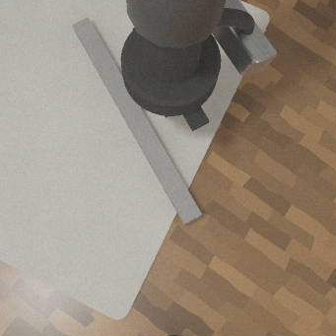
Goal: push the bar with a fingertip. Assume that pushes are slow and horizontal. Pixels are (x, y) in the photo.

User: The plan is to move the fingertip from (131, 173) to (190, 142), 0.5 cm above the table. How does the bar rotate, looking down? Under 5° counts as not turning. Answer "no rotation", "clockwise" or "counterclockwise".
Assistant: counterclockwise
